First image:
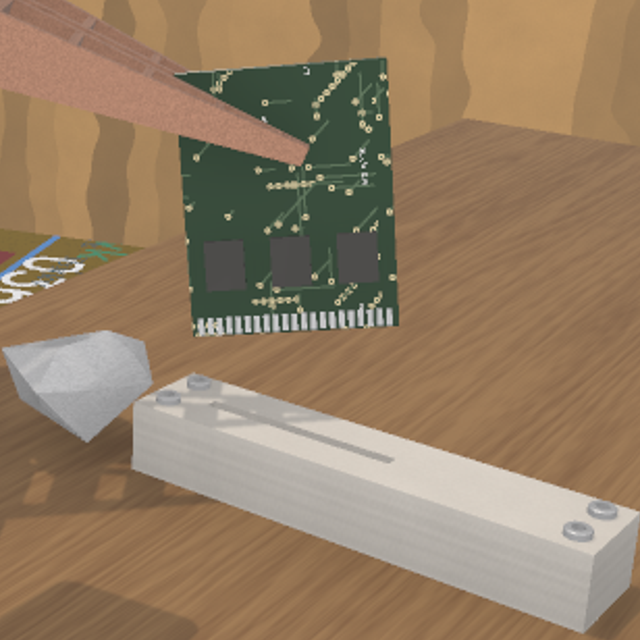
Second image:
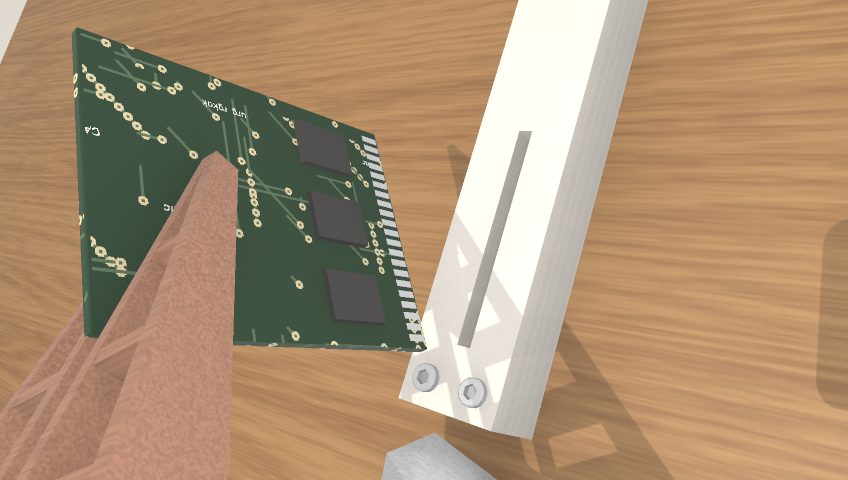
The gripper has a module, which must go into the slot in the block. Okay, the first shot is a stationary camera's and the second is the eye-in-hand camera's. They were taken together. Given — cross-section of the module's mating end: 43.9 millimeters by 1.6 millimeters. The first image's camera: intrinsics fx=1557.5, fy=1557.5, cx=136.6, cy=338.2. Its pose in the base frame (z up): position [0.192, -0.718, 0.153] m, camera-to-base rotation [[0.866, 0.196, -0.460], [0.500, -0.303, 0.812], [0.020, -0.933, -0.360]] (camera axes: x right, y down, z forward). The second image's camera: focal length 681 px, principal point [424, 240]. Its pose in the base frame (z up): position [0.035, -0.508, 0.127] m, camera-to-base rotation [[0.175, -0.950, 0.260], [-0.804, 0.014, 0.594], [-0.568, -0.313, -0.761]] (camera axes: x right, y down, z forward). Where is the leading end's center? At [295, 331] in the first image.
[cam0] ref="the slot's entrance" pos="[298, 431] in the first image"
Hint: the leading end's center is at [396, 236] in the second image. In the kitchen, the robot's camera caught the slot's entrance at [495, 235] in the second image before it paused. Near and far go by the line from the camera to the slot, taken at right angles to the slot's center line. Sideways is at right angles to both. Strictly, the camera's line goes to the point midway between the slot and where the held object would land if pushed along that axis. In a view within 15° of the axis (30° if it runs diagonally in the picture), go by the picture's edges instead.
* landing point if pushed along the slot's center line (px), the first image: [290, 409]
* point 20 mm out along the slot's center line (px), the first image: [303, 343]
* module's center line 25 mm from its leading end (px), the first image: [288, 215]
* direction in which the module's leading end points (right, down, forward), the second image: [0.66, 0.15, 0.73]
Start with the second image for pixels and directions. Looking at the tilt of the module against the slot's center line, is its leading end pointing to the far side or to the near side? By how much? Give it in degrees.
near side, 1°
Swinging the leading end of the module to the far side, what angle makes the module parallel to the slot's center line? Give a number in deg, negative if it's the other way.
+1
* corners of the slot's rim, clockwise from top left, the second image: [519, 130], [532, 131], [469, 348], [457, 344]
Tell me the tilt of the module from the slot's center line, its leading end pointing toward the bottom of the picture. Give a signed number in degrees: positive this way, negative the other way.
-11
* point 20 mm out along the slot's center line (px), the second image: [440, 199]
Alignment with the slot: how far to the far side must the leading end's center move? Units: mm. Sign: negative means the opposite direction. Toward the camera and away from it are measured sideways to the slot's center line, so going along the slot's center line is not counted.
-6
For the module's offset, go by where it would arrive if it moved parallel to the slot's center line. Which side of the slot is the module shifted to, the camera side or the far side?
The far side, 6 mm.
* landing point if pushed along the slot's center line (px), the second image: [450, 264]
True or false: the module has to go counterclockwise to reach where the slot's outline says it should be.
False.
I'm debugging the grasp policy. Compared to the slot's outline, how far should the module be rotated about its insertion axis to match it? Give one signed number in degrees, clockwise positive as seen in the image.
32°
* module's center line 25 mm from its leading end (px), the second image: [286, 212]
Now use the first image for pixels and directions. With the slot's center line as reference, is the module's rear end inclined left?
yes
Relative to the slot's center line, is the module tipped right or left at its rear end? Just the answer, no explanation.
left
